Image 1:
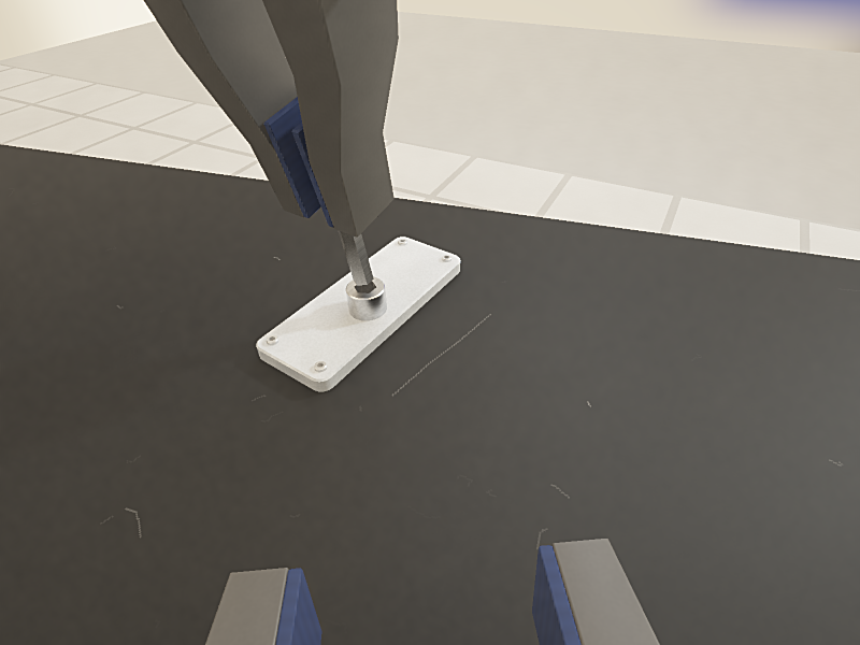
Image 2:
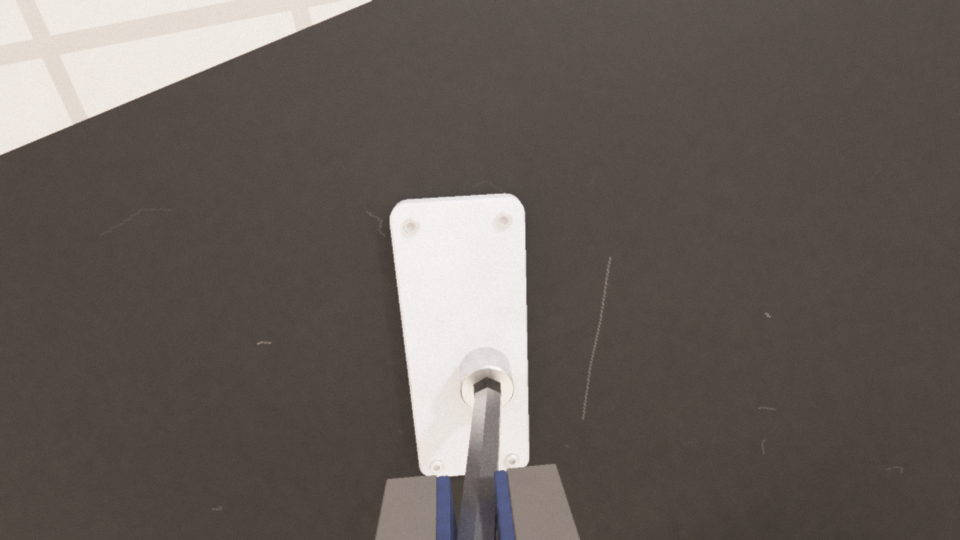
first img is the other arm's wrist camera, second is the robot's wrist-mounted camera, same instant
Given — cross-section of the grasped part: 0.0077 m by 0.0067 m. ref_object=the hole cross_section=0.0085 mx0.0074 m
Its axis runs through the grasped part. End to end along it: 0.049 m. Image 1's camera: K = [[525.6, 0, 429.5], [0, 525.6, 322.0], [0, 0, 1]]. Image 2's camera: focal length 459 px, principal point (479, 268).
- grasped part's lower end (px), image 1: (363, 280)
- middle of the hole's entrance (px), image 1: (365, 286)
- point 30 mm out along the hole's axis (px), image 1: (356, 214)
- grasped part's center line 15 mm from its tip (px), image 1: (353, 245)
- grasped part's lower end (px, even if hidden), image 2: (488, 398)
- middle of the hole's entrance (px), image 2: (487, 390)
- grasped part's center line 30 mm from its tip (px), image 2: (480, 496)
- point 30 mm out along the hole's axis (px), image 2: (497, 476)
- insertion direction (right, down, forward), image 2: [-0.05, -0.34, 0.94]
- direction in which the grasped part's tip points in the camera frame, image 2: [0.07, -0.40, 0.91]
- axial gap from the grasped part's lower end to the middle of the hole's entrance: 0.30 cm
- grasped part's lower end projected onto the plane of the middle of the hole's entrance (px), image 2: (487, 391)
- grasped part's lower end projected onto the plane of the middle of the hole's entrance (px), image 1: (364, 287)
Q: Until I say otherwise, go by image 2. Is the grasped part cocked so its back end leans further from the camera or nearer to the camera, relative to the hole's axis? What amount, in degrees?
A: further, 3°
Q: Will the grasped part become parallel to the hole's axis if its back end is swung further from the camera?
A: no
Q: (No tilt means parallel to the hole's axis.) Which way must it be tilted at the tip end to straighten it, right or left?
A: left
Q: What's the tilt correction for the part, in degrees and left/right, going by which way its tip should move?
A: 8° left
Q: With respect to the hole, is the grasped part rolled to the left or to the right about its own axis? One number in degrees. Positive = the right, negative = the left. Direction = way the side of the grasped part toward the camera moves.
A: -1
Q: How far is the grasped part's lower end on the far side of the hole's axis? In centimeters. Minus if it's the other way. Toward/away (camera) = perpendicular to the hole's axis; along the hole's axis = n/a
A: 0.03
